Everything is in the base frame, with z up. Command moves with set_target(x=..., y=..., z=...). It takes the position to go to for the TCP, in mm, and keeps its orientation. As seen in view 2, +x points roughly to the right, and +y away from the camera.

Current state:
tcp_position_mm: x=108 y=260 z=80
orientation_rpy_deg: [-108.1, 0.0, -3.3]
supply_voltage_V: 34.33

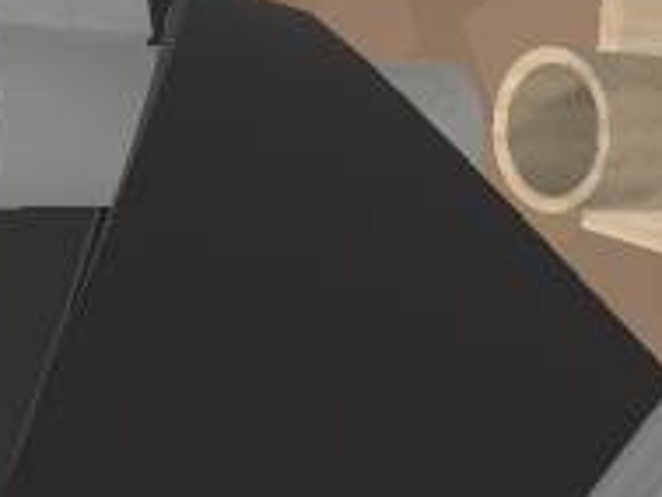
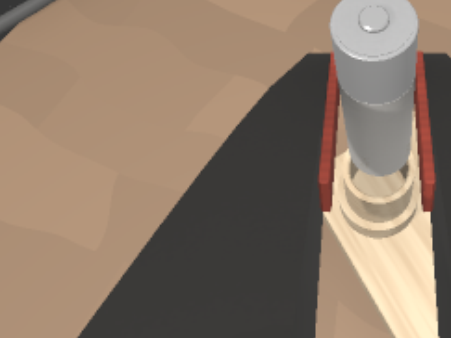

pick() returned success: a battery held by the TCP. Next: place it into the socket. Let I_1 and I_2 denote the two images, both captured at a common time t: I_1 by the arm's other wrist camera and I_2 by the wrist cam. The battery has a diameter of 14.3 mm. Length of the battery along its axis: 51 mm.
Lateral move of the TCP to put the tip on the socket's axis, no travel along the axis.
set_target(x=108, y=261, z=80)
